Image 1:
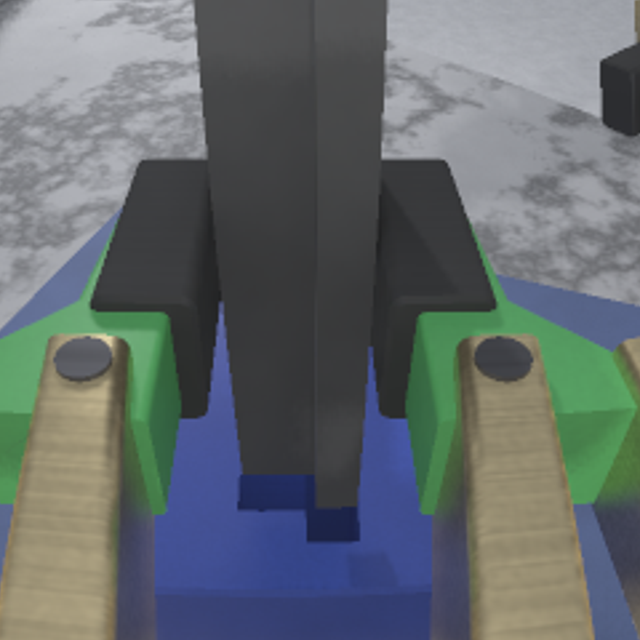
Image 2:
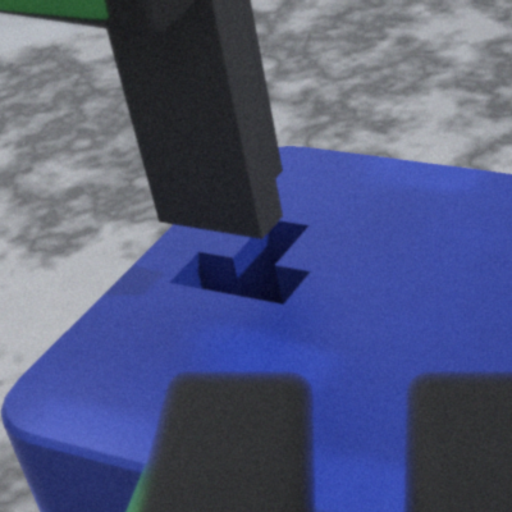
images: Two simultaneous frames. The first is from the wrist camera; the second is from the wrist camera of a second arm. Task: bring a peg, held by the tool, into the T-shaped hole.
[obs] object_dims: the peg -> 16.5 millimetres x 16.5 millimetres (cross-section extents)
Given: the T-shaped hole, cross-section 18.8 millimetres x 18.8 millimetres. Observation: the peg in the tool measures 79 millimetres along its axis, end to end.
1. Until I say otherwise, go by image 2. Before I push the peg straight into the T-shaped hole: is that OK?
Yes. It's lined up and straight, so slide it straight in.
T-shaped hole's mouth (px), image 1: [297, 492]
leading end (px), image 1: [298, 461]
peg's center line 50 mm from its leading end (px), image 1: [291, 172]
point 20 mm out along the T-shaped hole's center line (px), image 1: [295, 413]
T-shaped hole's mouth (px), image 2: [257, 256]
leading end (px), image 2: [239, 198]
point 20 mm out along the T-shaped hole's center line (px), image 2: [230, 129]
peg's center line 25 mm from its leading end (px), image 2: [201, 24]
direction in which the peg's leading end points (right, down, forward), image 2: [0.13, 0.73, 0.67]
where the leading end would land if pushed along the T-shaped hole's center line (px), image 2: [252, 256]
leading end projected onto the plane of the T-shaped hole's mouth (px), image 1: [299, 496]
